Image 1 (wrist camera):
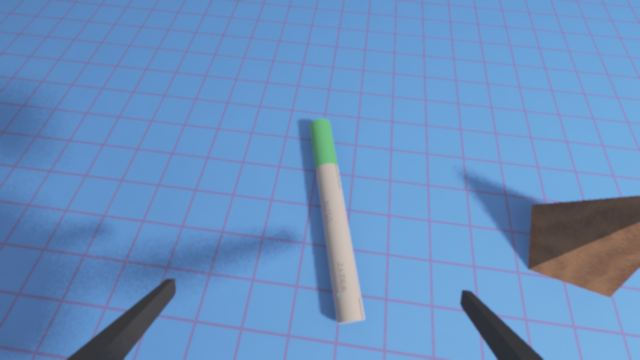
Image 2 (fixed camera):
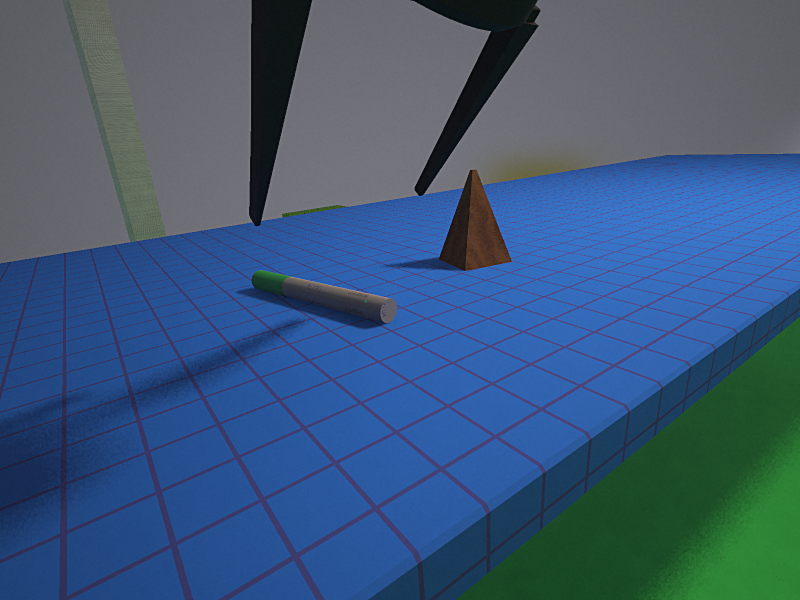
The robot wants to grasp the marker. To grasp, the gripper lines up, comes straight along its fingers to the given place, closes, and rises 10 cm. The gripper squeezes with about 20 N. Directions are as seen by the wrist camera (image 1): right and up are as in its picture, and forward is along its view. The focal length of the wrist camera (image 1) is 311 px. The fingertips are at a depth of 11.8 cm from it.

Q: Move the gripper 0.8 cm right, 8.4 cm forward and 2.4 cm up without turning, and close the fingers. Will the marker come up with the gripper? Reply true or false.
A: false

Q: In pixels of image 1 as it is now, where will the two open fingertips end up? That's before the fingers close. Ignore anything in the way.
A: (248, 204) and (415, 210)

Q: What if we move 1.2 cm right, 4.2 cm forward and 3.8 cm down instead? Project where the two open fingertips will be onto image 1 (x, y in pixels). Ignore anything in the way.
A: (237, 331) and (447, 339)

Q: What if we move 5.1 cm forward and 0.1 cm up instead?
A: (219, 251) and (418, 258)
